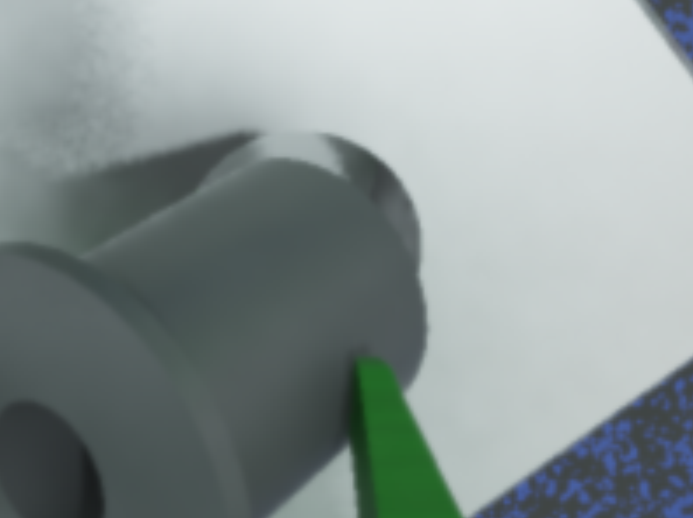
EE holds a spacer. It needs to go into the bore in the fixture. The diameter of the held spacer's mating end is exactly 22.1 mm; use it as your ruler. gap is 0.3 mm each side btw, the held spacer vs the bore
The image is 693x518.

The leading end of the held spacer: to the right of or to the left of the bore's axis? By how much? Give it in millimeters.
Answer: 1 mm left
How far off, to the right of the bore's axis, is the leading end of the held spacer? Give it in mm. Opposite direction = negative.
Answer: -1
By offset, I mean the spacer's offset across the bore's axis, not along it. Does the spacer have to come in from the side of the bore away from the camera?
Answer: No
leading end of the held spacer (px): (306, 288)
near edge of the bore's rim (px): (269, 135)
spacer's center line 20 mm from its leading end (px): (152, 399)
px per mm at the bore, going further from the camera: 10.4
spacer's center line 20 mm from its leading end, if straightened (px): (337, 404)
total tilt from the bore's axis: 39°
